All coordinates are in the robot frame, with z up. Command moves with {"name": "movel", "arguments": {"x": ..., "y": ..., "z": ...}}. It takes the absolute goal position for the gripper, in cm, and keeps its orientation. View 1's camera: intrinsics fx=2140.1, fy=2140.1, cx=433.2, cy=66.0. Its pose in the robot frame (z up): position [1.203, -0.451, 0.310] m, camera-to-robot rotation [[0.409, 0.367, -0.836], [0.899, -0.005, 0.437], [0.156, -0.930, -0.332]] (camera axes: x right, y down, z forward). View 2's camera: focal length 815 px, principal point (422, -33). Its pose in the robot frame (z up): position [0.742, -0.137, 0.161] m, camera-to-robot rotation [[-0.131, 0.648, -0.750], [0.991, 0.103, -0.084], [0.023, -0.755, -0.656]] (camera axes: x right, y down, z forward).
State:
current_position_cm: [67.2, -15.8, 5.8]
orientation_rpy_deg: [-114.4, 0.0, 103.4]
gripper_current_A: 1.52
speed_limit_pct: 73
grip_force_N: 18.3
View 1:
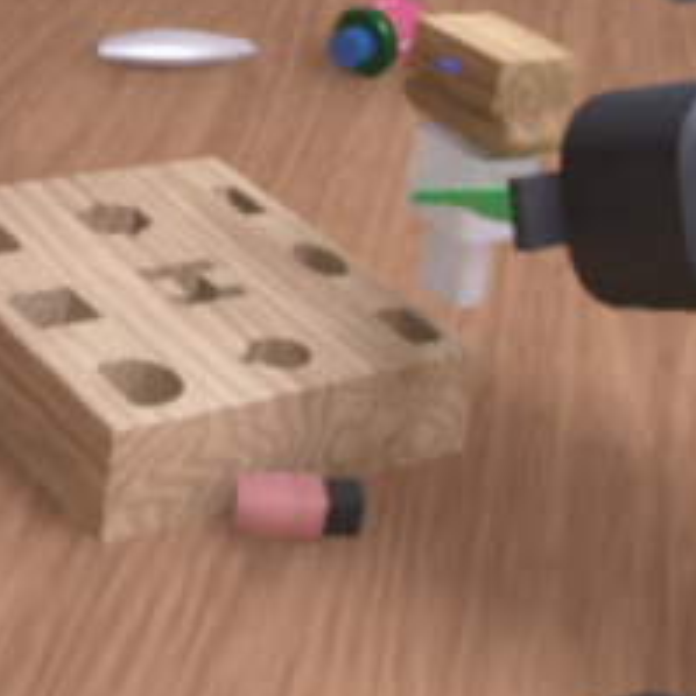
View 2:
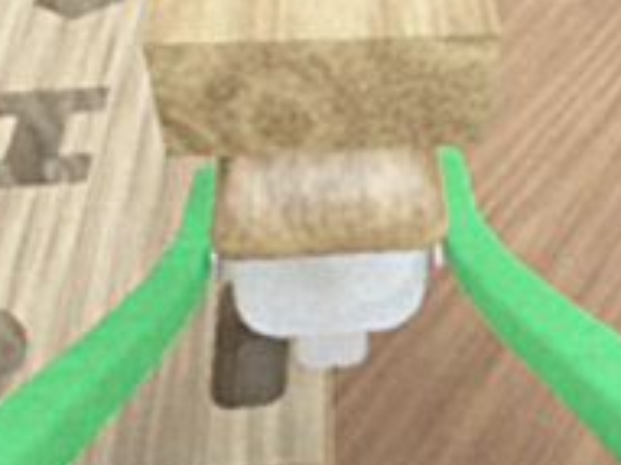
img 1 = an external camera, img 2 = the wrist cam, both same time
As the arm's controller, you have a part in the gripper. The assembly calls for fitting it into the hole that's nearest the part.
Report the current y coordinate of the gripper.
-15.8
